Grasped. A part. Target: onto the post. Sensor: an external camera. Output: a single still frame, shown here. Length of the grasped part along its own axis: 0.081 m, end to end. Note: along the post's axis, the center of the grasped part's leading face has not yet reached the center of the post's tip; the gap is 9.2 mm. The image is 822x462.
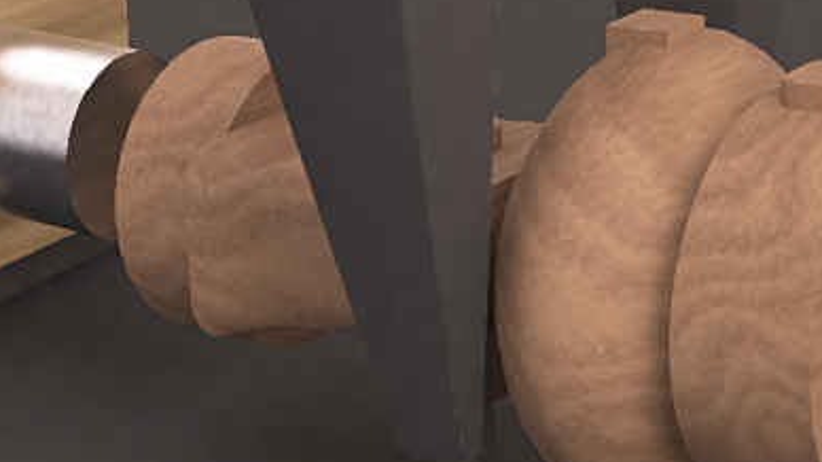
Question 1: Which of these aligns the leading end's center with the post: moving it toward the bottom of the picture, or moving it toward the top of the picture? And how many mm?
Up, 1.6 mm
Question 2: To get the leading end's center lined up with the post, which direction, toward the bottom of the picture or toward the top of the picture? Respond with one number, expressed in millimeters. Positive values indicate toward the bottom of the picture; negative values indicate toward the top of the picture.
-1.6
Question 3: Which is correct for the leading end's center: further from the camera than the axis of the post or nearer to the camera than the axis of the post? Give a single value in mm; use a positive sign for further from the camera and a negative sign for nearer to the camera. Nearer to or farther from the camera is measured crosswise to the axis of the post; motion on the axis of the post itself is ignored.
4.1
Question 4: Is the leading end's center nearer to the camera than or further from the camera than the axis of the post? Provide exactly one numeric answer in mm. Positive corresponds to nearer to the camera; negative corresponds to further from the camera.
-4.1
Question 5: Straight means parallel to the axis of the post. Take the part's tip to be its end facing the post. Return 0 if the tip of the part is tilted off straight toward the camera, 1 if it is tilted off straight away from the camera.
1
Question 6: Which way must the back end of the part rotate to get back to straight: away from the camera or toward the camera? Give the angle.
Away from the camera, 5°
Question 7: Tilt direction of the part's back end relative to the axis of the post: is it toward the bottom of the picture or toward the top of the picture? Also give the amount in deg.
Up, 1 deg
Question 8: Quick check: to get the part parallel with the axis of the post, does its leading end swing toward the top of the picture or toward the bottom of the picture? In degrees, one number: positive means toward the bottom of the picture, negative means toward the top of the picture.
-1
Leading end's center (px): (215, 180)
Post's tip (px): (129, 145)
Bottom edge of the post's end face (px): (107, 239)
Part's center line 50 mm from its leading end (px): (612, 257)
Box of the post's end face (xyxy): [65, 51, 188, 239]
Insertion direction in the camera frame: [-0.83, -0.15, 0.54]
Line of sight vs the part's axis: 49 deg
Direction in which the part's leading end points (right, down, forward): [-0.79, -0.11, 0.61]
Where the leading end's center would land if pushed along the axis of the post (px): (148, 165)
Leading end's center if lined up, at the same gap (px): (196, 160)
